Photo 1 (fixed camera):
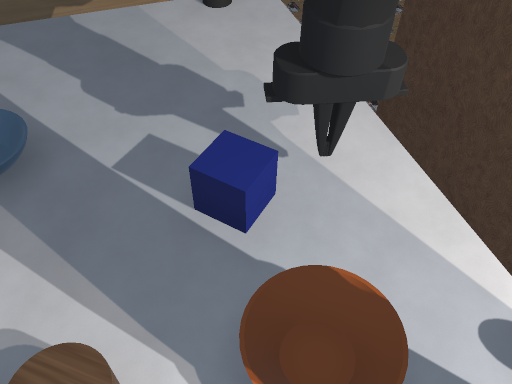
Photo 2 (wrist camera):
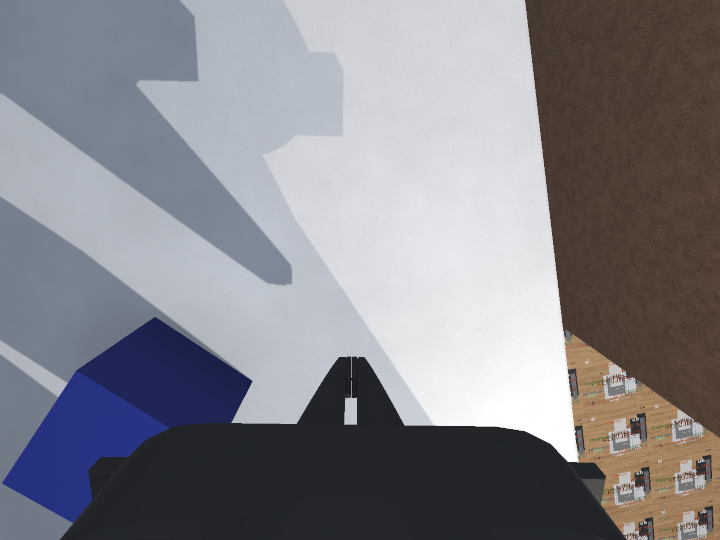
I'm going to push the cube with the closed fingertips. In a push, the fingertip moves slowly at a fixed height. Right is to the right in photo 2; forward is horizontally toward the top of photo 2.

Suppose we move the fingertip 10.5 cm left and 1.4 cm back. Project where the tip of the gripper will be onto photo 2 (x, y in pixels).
(121, 396)

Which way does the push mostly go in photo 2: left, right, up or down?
left

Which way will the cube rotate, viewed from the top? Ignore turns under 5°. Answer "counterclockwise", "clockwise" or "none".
counterclockwise

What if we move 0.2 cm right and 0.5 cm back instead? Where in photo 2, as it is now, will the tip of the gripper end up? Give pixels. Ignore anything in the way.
(356, 376)
